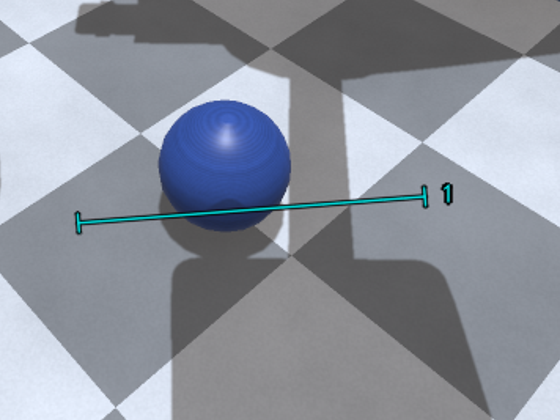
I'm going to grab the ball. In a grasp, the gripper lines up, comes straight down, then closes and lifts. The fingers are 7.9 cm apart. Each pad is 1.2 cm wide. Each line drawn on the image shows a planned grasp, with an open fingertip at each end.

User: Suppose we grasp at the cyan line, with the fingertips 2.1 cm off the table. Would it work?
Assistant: No.
